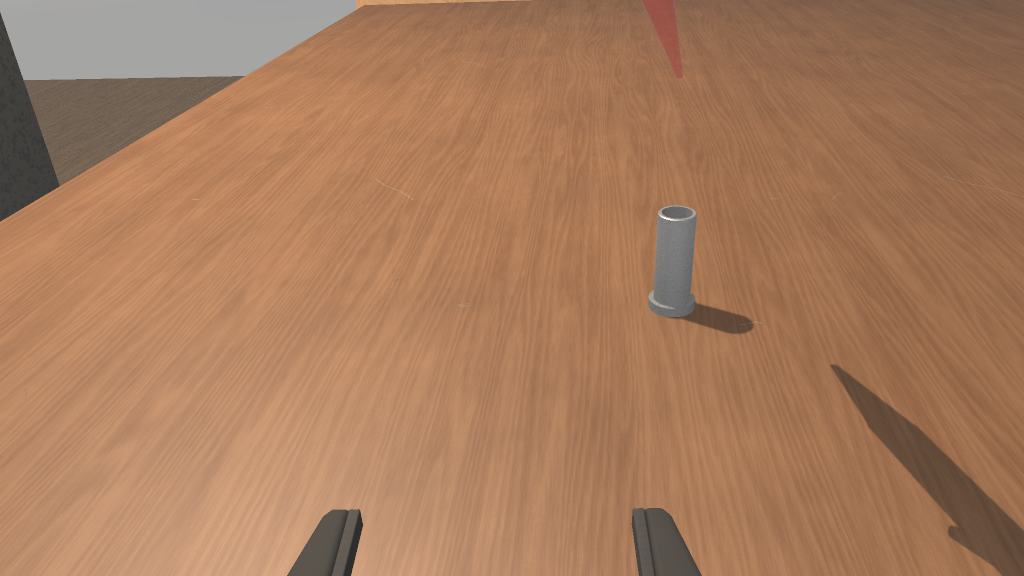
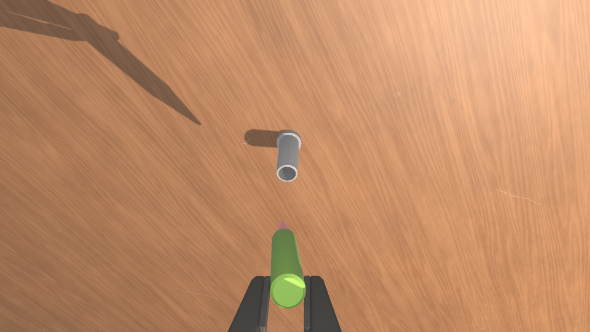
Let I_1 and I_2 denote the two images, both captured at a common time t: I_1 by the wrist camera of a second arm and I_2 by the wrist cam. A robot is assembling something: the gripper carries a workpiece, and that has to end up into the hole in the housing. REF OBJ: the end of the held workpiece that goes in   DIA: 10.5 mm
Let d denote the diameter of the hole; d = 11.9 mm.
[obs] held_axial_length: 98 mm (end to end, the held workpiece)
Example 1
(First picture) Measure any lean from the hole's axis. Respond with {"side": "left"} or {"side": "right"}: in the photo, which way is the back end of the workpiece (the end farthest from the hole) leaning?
{"side": "left"}
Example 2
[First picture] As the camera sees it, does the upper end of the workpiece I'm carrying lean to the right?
No
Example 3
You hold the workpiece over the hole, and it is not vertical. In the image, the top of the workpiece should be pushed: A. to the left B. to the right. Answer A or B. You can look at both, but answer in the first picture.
B
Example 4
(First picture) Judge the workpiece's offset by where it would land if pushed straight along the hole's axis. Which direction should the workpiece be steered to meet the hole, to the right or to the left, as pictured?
It should be steered to the right.
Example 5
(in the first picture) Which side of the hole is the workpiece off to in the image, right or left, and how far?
Left, 2.2 mm
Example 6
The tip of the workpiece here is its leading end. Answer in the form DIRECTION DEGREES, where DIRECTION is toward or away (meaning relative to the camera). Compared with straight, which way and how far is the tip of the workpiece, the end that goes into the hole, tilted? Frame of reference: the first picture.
away 30
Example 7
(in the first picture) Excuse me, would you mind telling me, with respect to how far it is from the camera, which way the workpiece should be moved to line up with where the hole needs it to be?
Farther from the camera
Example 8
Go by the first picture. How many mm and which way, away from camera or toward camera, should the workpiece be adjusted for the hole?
7.2 mm away from the camera.
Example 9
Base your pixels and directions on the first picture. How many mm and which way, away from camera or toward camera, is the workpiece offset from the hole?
7.2 mm toward the camera.
